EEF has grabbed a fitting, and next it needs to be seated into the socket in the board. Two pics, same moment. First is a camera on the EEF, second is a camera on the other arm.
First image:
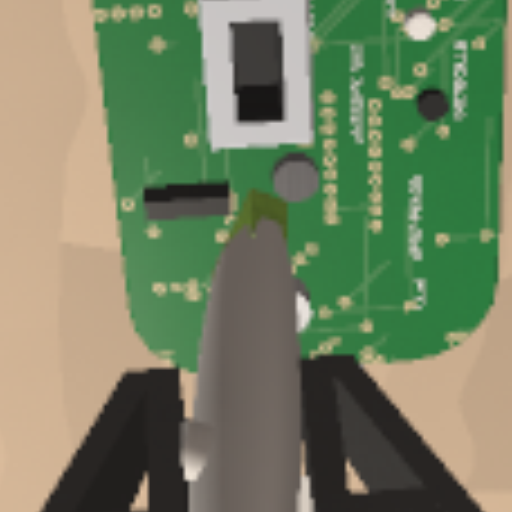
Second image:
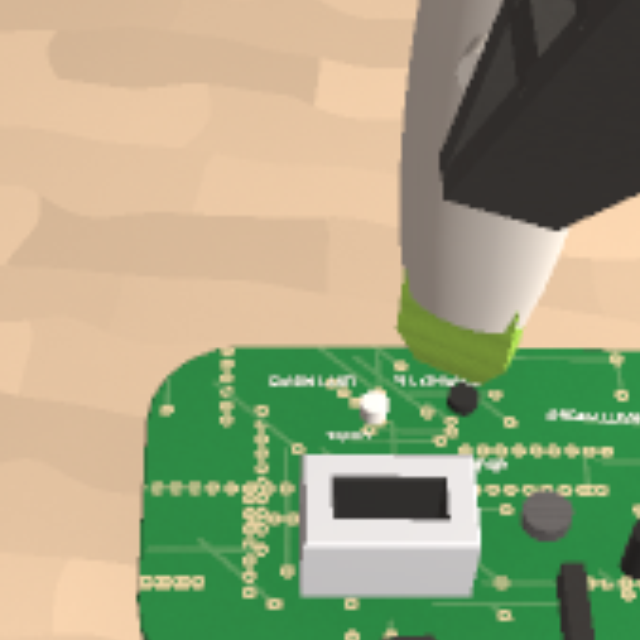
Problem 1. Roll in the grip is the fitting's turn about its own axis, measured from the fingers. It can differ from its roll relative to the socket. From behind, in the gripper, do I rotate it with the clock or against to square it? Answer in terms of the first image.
against
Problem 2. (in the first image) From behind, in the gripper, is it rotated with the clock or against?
with
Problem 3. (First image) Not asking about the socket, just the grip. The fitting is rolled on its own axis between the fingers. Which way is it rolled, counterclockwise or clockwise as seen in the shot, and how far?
Clockwise, 26°
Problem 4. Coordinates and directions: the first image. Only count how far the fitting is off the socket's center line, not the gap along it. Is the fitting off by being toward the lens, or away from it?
Away from the lens, 3.4 mm.
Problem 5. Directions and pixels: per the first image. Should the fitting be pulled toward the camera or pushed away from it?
pulled
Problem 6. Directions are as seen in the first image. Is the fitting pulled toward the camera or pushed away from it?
pushed
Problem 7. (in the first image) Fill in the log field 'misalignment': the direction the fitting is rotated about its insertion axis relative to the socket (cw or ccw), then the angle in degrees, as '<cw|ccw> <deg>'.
cw 26
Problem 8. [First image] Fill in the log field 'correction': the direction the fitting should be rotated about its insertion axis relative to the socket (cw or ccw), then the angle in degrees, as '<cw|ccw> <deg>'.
ccw 26
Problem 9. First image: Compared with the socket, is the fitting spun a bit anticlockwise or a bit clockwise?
clockwise
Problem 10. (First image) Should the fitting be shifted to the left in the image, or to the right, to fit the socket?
It should be shifted to the right.
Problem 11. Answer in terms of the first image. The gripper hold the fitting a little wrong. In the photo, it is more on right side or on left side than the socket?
Left side
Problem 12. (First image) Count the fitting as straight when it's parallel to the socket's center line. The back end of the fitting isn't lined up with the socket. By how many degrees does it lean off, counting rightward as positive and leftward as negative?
-3°
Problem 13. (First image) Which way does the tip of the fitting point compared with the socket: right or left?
Right
